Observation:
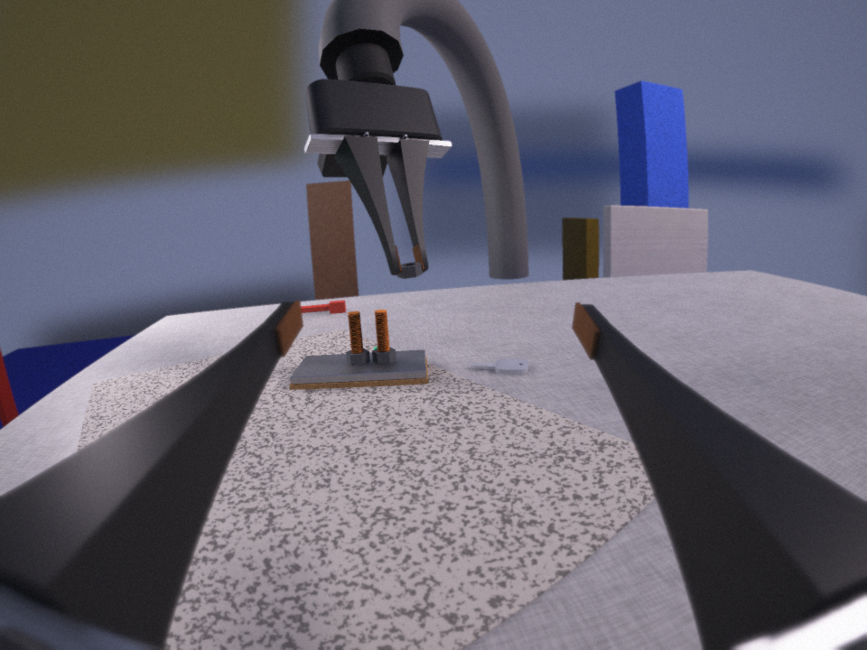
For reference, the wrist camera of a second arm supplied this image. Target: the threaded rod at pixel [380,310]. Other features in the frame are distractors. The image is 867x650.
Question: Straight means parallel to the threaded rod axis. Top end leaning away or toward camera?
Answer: toward

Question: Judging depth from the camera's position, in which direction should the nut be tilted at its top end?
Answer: Away from the camera's position

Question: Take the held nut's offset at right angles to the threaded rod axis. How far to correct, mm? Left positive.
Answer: 24 mm

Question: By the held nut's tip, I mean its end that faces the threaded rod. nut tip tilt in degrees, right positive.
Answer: 5

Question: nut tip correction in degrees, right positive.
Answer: -5

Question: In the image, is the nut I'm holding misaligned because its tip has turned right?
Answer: Yes
